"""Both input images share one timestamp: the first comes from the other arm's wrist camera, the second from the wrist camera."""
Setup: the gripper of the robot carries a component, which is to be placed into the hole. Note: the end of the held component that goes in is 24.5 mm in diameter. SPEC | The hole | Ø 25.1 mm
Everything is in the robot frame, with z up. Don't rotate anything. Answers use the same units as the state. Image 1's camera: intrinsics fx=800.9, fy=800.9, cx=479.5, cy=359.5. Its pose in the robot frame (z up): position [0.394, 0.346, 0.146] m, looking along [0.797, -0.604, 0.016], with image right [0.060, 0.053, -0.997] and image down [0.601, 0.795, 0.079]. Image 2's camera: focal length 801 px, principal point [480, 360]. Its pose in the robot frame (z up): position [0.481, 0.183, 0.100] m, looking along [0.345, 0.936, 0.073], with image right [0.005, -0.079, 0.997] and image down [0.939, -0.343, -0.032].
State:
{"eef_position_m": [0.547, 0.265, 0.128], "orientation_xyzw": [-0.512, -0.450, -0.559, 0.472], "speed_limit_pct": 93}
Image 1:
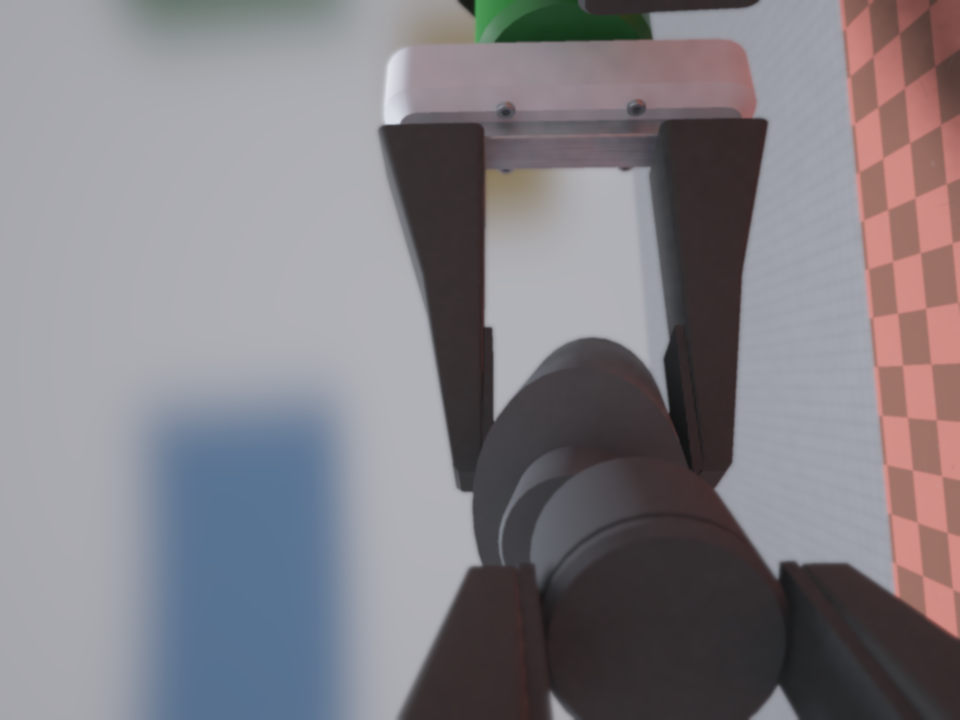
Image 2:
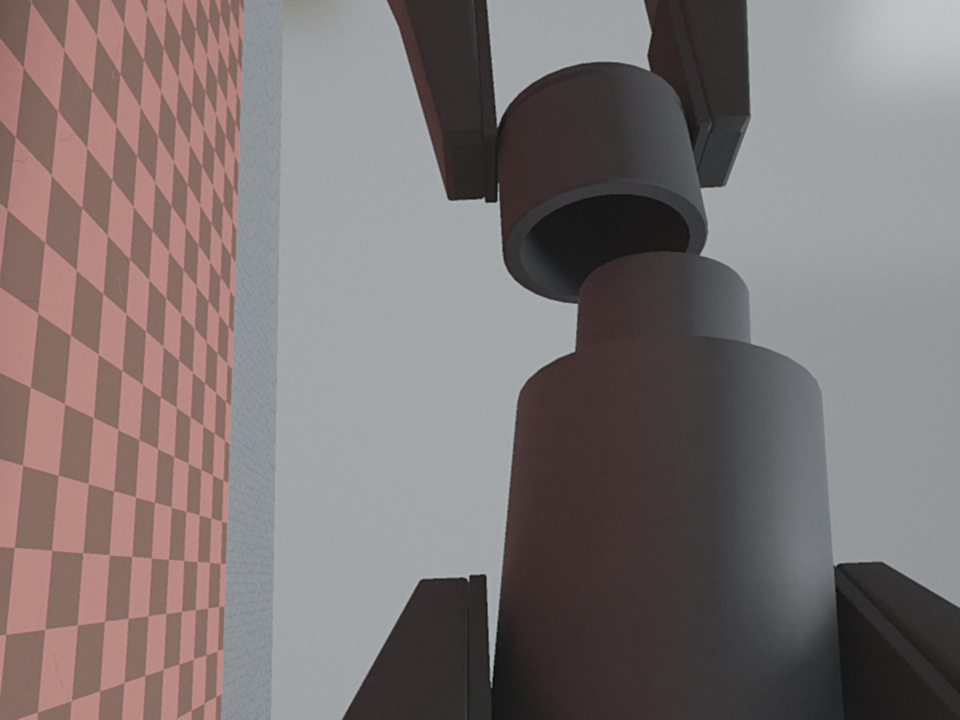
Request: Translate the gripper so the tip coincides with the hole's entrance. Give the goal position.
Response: [0.541, 0.269, 0.120]
